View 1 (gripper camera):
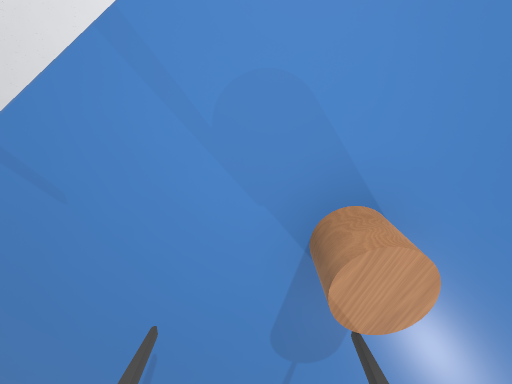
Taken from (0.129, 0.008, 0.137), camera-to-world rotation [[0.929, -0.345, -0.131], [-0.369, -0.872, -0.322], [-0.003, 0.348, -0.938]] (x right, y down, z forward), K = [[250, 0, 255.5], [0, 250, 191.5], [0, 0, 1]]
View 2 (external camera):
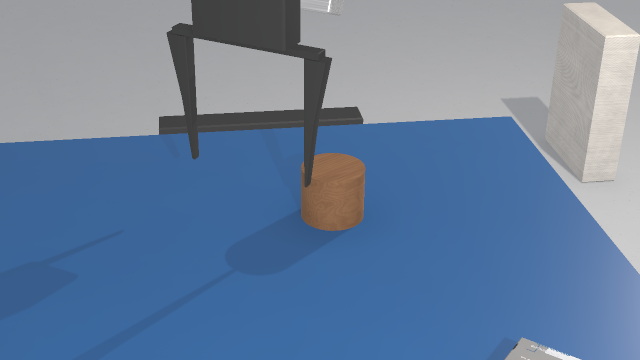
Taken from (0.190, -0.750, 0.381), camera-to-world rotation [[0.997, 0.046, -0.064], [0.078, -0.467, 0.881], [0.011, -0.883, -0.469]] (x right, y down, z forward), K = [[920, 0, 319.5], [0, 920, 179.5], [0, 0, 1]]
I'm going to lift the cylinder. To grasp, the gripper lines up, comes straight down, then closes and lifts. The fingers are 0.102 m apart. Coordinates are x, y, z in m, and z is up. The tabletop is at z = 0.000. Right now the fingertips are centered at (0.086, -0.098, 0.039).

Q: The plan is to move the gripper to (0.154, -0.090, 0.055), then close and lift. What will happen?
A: The fingers miss it, and close on air.

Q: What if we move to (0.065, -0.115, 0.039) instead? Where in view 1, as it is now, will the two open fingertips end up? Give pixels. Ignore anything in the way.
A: (138, 361) and (321, 363)

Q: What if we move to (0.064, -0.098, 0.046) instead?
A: (113, 354) and (313, 355)
